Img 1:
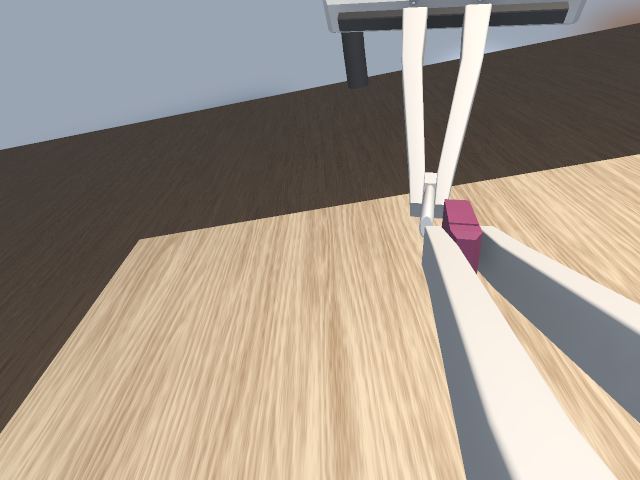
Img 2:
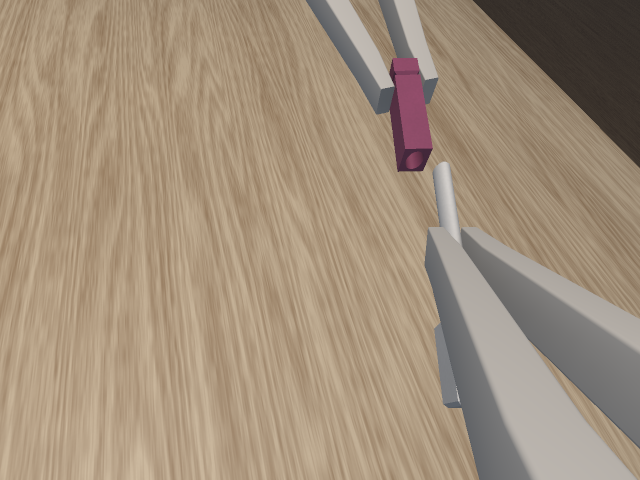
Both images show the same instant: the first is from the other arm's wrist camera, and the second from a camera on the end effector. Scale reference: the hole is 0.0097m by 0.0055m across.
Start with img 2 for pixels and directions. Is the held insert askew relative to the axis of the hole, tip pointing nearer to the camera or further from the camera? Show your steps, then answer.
If it were straight, the held insert would be seen about 59° from end-on
It's seen about 57° from end-on
Its tail end leans 59 - 57 = 2° nearer to the camera, so its tip points further from the camera
So: Further

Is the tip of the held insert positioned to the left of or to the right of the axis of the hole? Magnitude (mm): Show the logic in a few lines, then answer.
Tip at (440, 168), hole at (414, 160)
Gap along the axis ≈ 0.2 mm
Pushed straight in, it lands at (440, 168)
Its miss has a component of 24.8 px to the right
Scale that way ≈ 3.21 px/mm
Offset = 24.8 / 3.21 = 7.7 mm
So: Right, 7.7 mm

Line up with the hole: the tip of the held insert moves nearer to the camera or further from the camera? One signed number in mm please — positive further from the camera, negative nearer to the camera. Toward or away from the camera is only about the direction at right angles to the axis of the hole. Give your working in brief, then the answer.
Img 2: tip at (440, 168), hole at (414, 160)
Img 1: tip at (426, 226), hole at (454, 216)
Let g be the gap along the axis, d the offset away from img 2's camera, and s the offset to the right in img 2
s ≈ 7.8 mm
In img 2 it looks 4.2 mm out along the axis: 0.84 g + 0.54 d - 0.02 s = 4.2
In img 1 it looks -1.2 mm out along the axis: 0.28 g - 0.76 d + 0.59 s = -1.2
Solving: g = 0.2 mm, d = 7.7 mm
So: -7.7
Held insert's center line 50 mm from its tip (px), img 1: (429, 194)
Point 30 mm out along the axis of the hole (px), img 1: (450, 197)
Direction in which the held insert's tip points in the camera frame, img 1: [-0.26, 0.34, -0.91]
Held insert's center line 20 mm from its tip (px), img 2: (448, 222)
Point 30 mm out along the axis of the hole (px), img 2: (427, 247)
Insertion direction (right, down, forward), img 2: [-0.04, -0.92, 0.40]
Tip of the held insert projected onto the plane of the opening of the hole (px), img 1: (426, 227)
